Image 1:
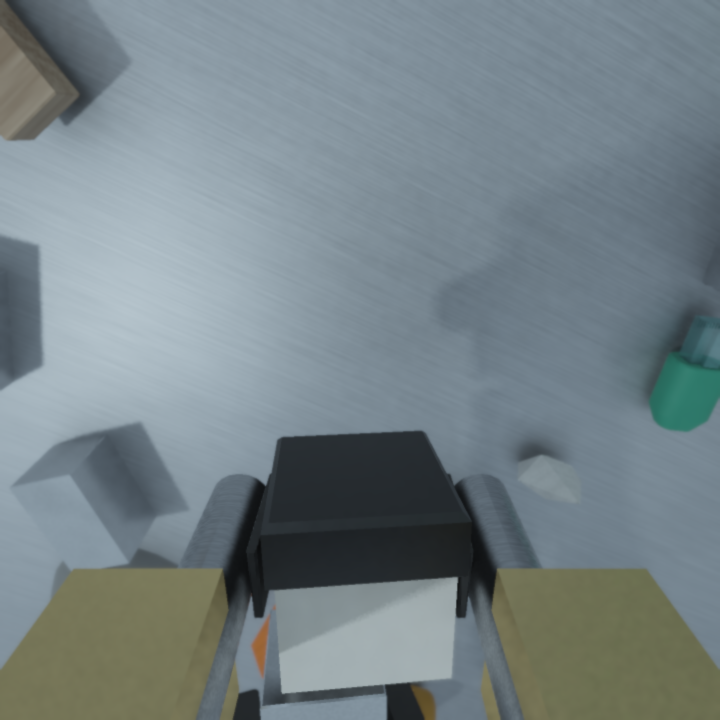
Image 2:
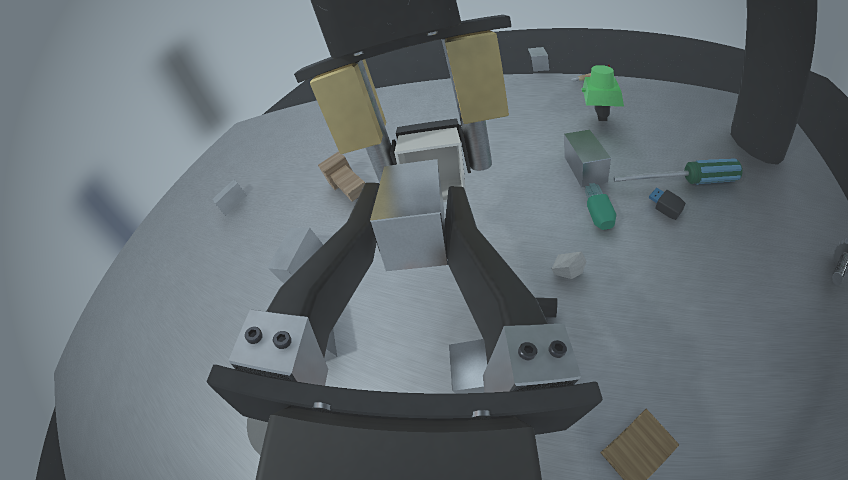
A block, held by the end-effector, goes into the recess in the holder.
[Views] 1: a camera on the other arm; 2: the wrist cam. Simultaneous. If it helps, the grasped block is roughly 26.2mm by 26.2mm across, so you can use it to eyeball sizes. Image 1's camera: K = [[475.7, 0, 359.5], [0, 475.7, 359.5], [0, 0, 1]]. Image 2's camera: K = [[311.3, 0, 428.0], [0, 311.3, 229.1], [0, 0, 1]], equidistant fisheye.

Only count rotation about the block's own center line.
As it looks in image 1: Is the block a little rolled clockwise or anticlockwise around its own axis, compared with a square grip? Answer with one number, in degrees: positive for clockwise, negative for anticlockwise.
11
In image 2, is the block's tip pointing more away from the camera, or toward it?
away
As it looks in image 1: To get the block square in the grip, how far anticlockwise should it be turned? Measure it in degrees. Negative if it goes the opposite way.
11
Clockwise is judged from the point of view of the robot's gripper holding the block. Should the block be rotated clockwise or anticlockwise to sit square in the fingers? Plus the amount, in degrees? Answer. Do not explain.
clockwise, 11°
